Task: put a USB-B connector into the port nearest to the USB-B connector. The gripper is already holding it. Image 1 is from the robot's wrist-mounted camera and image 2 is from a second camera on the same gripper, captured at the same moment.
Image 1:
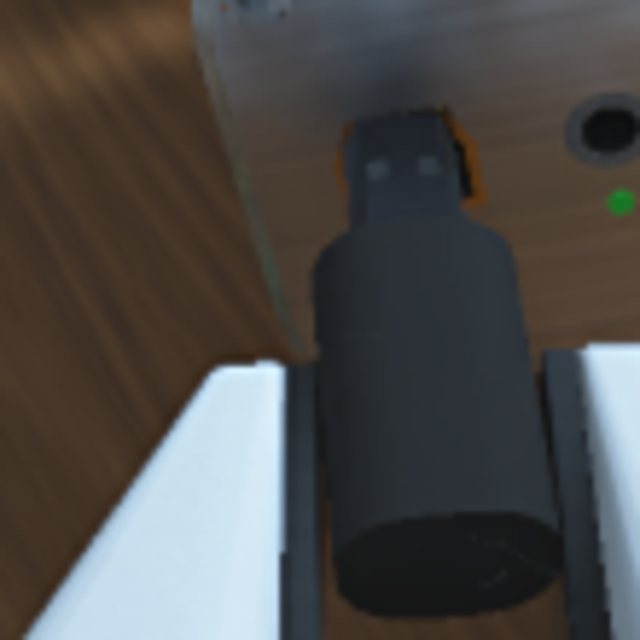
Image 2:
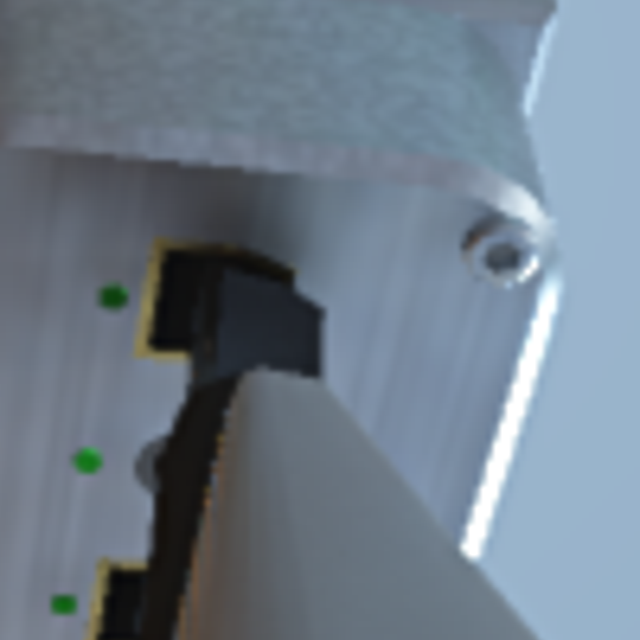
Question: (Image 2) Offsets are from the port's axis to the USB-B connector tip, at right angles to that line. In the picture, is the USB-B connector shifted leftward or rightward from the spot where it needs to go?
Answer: It's shifted rightward.

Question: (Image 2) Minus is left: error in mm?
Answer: 2.9 mm

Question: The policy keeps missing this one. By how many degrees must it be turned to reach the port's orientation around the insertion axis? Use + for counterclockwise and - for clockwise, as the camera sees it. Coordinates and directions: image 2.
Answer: 8°
